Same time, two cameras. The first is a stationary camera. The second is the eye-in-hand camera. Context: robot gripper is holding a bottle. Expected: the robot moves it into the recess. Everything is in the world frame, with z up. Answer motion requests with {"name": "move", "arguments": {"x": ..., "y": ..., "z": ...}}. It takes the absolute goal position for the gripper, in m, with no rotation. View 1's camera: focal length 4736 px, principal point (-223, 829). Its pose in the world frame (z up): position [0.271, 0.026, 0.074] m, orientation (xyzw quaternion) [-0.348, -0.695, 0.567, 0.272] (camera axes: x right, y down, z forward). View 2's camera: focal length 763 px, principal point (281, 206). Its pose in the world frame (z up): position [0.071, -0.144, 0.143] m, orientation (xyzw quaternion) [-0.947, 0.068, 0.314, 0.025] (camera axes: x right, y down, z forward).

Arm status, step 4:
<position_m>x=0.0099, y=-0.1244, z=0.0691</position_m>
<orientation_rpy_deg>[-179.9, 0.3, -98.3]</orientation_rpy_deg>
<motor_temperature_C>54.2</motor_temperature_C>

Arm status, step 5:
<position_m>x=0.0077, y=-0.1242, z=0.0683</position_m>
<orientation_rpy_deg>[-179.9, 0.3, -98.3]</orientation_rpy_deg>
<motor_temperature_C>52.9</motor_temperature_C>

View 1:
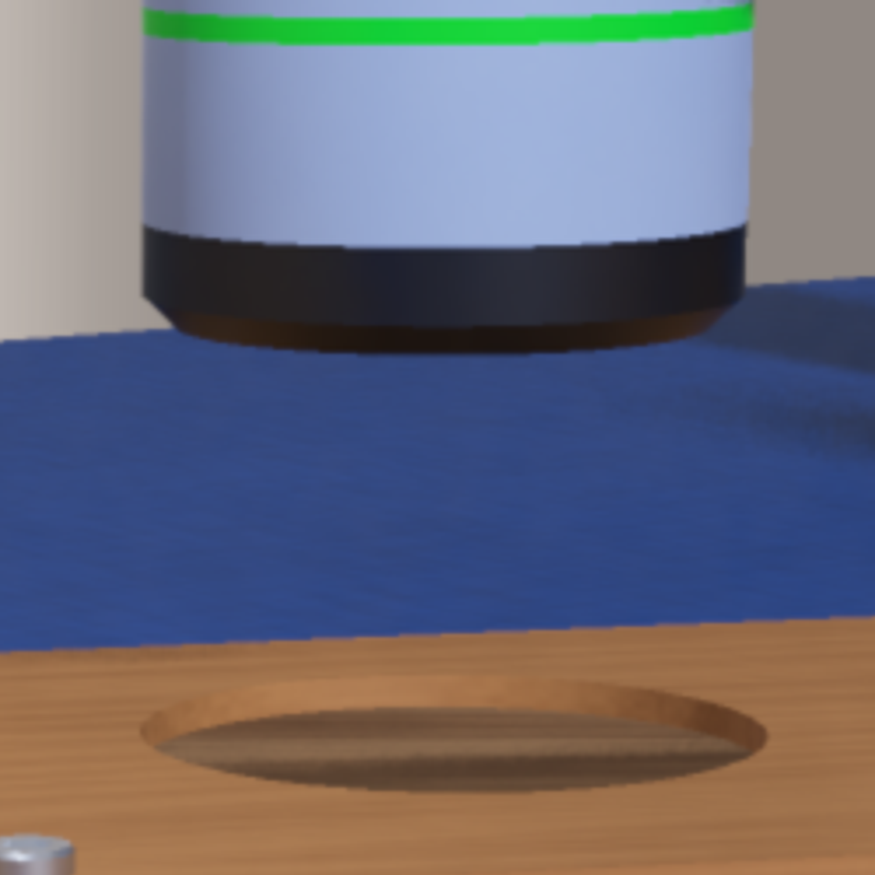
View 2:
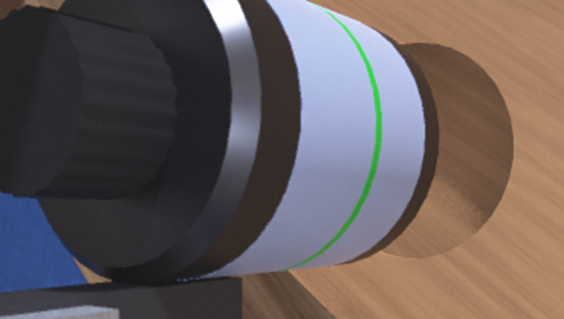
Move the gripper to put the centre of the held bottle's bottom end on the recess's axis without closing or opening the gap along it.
{"name": "move", "arguments": {"x": 0.0071, "y": -0.1234, "z": 0.0683}}
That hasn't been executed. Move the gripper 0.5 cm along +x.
{"name": "move", "arguments": {"x": 0.0127, "y": -0.1242, "z": 0.0683}}
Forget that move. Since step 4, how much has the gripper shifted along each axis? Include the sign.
x=-0.0022, y=0.0002, z=-0.0008
